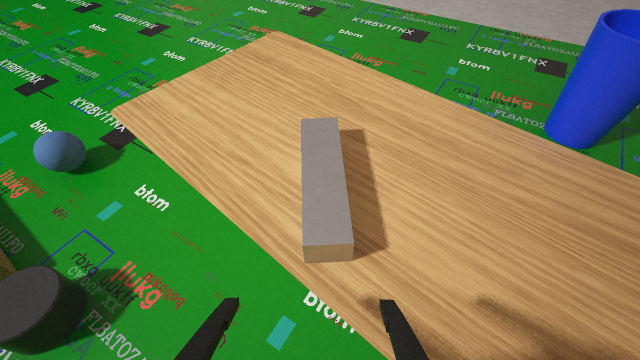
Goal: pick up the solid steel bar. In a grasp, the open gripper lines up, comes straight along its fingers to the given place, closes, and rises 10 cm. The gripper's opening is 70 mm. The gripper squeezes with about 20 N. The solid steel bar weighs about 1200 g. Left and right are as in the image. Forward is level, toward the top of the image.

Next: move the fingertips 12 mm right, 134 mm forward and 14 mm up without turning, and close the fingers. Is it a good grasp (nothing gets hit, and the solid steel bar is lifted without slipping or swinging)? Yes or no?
No

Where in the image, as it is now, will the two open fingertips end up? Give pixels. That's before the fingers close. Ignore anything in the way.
(280, 113) and (374, 112)

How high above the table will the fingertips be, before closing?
84 mm

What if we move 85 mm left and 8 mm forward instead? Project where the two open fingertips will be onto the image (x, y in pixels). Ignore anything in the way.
(80, 287) and (212, 288)
